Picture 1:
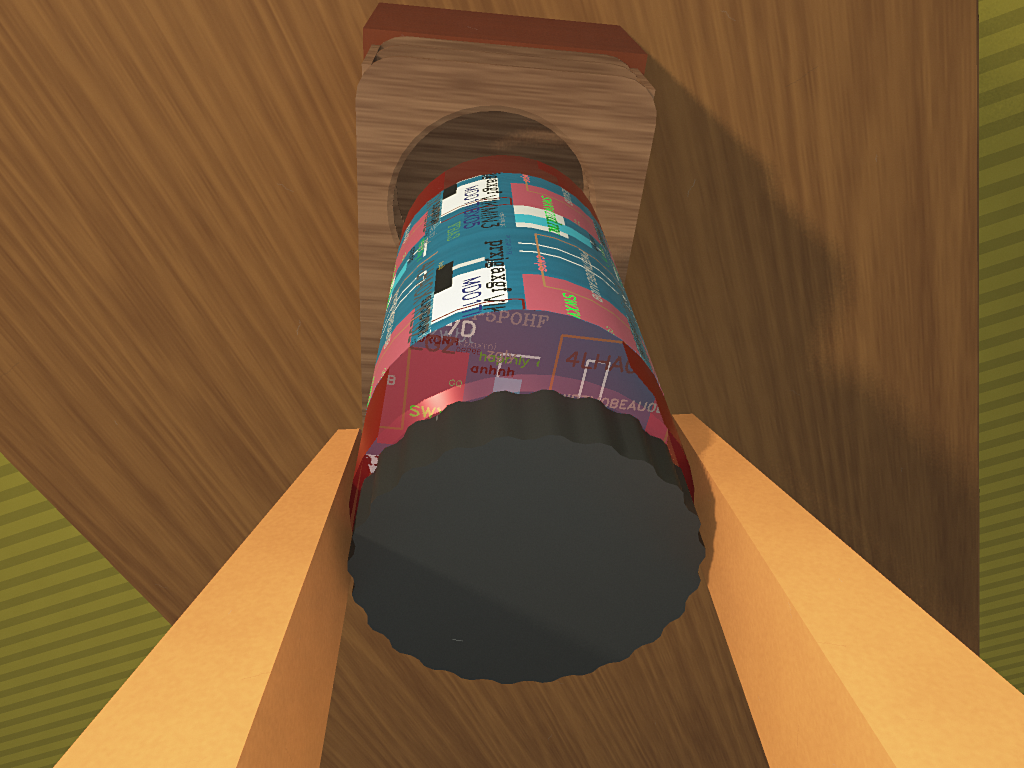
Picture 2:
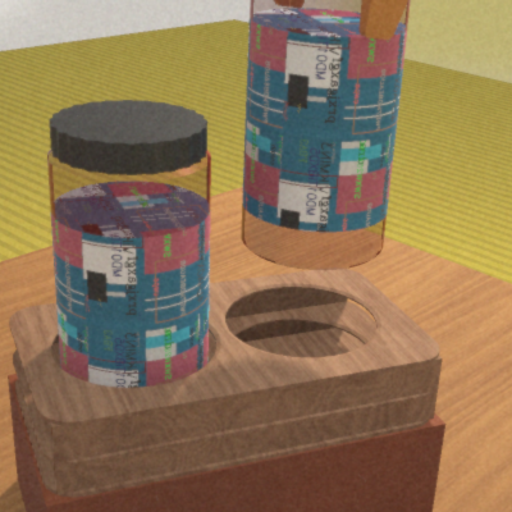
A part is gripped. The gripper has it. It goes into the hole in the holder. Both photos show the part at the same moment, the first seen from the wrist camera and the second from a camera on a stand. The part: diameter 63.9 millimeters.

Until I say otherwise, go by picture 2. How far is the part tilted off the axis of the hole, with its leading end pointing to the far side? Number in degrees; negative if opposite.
-1

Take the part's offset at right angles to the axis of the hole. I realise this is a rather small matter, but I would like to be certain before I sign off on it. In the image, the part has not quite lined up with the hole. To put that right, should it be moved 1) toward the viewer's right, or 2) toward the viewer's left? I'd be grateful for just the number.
2

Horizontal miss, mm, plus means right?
2.6 mm

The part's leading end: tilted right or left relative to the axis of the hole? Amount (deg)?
0°

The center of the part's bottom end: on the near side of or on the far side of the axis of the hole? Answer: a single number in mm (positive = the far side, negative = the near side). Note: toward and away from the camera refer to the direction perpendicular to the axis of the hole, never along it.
-0.7

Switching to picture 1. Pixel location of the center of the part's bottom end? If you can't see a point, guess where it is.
(501,253)

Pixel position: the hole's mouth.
(492,213)

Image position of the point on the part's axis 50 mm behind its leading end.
(508,332)

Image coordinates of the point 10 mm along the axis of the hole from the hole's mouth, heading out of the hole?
(493,224)

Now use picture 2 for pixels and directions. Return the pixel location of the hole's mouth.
(301,318)

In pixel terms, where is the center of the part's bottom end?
(311,242)

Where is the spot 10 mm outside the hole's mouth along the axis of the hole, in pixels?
(302,298)

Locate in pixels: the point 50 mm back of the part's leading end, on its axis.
(320,134)

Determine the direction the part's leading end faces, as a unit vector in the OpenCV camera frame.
[-0.06, 0.89, 0.44]

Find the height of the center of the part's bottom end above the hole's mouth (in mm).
38.6 mm

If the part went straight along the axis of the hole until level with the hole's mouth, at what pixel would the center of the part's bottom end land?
(306,319)

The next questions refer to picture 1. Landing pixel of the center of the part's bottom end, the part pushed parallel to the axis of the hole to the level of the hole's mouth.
(497,208)

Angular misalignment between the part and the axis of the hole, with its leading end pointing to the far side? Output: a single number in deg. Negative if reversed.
1
